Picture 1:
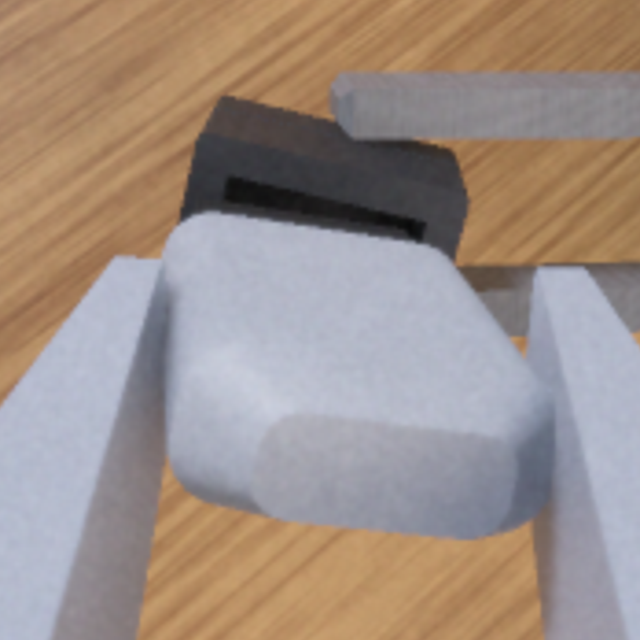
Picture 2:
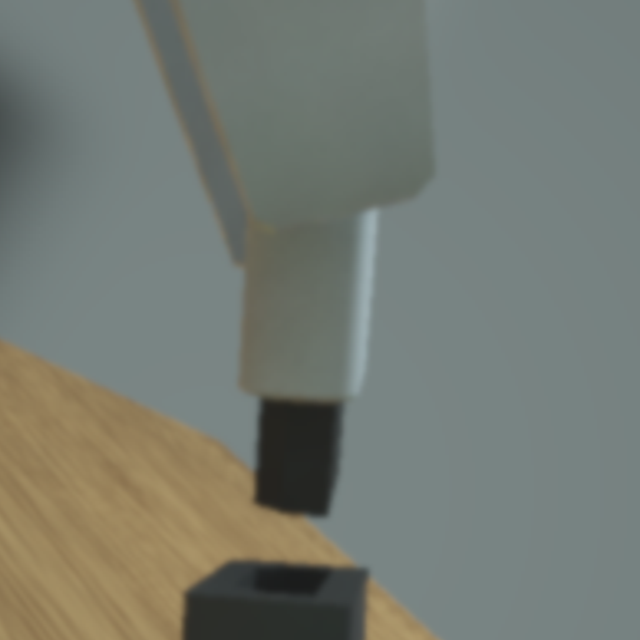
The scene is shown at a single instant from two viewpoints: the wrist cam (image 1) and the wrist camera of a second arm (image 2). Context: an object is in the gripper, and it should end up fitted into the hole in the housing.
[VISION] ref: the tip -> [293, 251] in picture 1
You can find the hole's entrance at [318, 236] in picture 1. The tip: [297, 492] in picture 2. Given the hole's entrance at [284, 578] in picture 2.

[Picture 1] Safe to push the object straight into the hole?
No. Tilt the object's tail end 9 degrees left, pivoting on its tip. Twist it 2 degrees clockwise, as seen from its tail end. Move the object 2.5 mm right and 0.9 mm away from the camera. Then guide it straight in.

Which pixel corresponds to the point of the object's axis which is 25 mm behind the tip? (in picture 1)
[326, 331]

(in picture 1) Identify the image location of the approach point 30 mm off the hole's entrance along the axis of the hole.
[308, 326]

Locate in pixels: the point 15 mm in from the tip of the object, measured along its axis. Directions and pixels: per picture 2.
[306, 363]

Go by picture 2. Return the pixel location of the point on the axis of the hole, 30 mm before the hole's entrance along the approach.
[298, 315]

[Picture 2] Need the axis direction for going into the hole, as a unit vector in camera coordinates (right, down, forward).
[-0.05, 1.00, 0.07]

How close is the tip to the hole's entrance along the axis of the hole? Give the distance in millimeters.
9.9 mm

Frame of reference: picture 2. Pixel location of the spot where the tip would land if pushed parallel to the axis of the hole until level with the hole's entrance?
[293, 576]

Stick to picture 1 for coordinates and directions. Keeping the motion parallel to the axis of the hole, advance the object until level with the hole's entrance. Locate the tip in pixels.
[297, 226]
